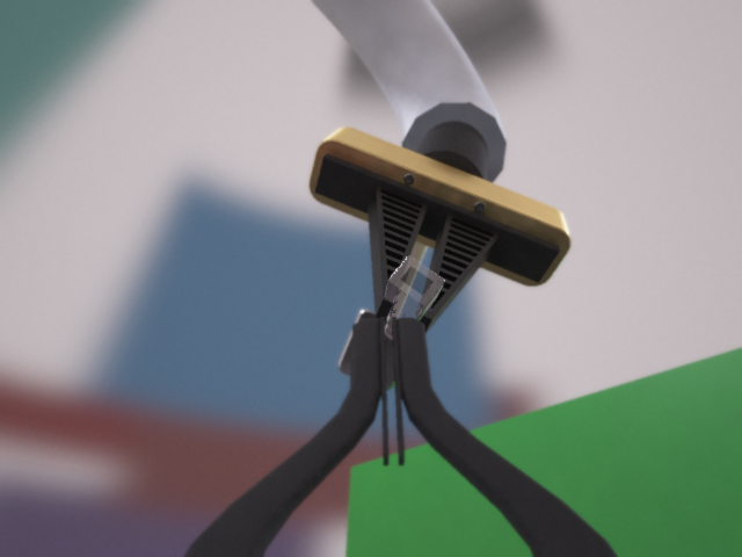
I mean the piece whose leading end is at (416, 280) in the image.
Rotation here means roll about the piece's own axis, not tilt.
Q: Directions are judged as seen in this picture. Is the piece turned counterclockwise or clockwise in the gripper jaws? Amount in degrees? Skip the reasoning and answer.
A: 16 degrees clockwise

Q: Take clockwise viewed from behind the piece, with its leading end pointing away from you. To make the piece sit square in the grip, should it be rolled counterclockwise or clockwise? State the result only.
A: Clockwise

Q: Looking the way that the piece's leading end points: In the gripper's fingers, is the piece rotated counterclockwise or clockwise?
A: Counterclockwise

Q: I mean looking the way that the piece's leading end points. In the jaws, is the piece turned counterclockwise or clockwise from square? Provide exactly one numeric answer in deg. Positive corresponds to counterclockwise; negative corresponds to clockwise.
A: 16
